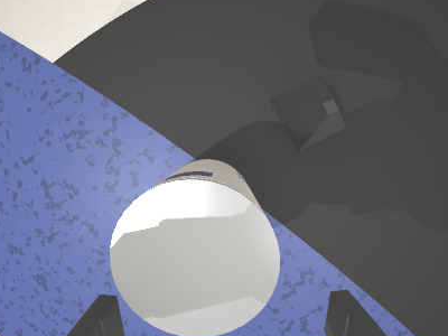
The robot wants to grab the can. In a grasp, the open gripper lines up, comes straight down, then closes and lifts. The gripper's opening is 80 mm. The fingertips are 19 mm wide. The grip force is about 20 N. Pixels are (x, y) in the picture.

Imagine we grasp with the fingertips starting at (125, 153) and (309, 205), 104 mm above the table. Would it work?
No.
